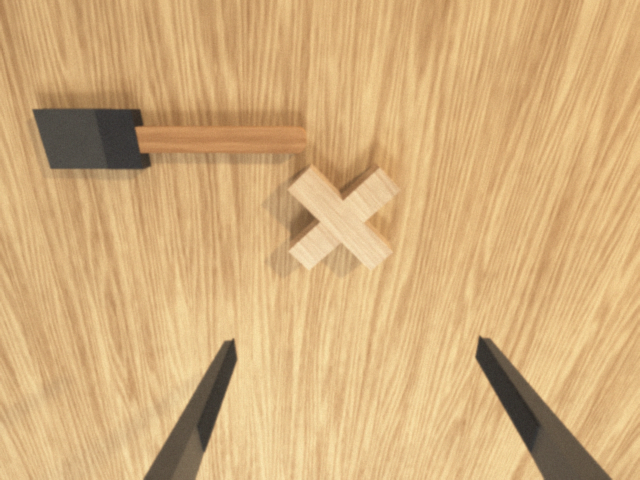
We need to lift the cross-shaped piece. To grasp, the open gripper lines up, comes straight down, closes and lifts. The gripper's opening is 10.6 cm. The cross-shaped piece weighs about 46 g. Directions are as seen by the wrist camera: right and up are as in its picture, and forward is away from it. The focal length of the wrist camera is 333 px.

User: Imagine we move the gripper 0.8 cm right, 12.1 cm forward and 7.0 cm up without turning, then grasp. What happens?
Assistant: It's held firmly, and lifts cleanly.
